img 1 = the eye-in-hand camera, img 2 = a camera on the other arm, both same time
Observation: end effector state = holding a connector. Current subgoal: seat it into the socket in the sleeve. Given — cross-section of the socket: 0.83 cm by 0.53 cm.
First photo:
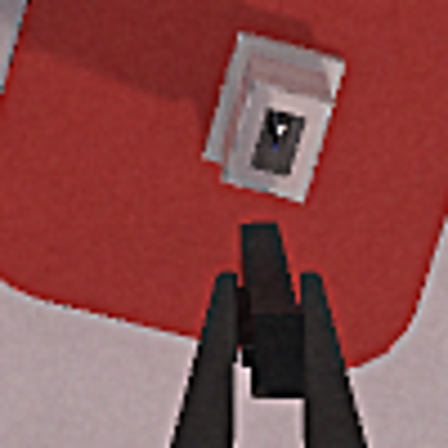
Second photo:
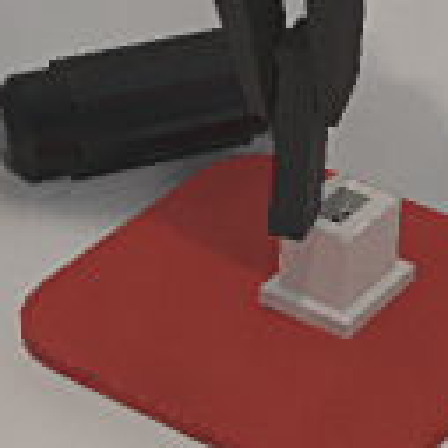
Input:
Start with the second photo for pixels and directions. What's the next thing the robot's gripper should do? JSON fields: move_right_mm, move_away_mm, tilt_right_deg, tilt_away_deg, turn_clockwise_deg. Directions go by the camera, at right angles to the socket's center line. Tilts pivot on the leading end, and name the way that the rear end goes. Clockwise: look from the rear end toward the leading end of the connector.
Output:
{"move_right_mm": 6.3, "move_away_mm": 11.5, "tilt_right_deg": -3, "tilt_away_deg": -1, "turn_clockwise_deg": 16}

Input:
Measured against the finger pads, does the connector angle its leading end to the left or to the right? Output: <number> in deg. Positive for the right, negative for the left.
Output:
-5

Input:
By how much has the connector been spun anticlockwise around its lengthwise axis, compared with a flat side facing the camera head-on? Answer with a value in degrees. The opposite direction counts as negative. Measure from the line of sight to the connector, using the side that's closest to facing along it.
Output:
-16
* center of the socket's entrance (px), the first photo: (278, 142)
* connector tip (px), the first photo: (258, 252)
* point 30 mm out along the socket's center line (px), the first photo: (291, 239)
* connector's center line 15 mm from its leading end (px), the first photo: (267, 302)
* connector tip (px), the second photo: (294, 224)
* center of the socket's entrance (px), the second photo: (340, 205)
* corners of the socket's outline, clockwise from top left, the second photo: (308, 212), (341, 186), (372, 198), (340, 224)
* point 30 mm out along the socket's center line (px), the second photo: (348, 13)
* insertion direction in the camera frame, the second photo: [0.00, 0.82, 0.58]
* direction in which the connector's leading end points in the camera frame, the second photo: [-0.05, 0.83, 0.56]
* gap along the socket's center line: 4.1 mm
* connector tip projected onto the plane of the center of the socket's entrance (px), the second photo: (293, 250)
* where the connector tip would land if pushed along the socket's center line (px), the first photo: (257, 238)
